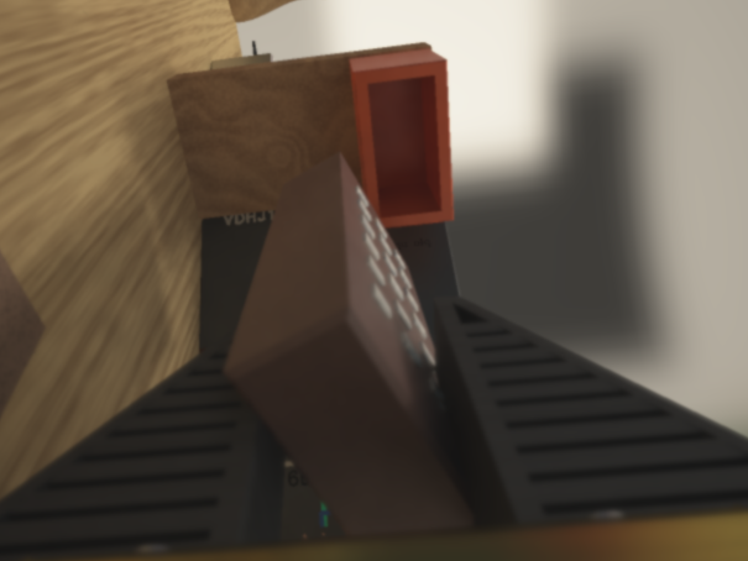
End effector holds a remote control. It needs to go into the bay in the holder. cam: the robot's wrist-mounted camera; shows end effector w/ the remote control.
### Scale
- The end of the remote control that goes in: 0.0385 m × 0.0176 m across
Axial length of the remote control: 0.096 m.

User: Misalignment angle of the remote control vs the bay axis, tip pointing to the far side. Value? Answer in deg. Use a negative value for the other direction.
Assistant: 4
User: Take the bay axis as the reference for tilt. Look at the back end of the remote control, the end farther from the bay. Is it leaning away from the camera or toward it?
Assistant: Toward it
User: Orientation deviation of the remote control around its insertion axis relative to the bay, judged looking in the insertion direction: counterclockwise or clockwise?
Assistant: counterclockwise
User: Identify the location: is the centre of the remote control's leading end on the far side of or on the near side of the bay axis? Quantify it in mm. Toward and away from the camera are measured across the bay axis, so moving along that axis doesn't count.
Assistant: Far side, 13.8 mm
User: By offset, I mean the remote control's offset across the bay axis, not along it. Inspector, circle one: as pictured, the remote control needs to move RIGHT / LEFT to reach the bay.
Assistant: Right
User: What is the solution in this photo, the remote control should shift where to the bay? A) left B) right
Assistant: B
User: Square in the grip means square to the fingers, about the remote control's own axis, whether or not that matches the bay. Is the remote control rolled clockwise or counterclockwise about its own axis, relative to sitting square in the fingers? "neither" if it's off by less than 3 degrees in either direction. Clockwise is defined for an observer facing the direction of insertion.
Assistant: Counterclockwise
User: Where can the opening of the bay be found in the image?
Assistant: [406, 150]
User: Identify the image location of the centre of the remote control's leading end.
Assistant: [347, 225]
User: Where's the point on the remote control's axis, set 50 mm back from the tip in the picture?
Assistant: [353, 302]
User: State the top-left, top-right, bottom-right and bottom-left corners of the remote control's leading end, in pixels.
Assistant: [289, 184], [338, 155], [402, 264], [355, 289]
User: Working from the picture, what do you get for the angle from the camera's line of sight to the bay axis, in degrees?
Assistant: 16 degrees
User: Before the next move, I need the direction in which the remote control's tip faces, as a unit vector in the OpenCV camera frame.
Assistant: [0.00, -0.35, 0.94]
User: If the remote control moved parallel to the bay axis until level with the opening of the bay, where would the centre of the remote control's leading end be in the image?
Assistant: [346, 212]
